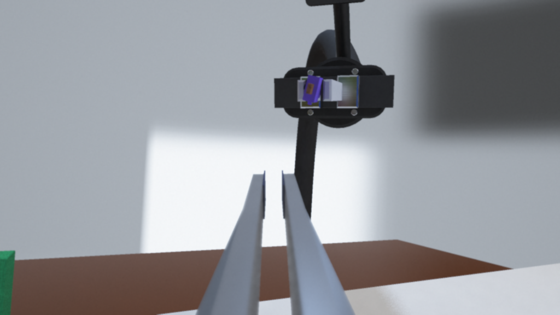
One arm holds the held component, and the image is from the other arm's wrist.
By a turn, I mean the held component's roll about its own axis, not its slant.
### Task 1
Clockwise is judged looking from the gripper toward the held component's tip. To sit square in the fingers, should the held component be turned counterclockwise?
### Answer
No
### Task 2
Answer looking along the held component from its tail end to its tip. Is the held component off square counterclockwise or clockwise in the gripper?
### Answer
Counterclockwise
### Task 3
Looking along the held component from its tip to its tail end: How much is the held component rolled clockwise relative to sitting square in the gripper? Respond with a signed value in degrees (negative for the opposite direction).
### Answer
14.2
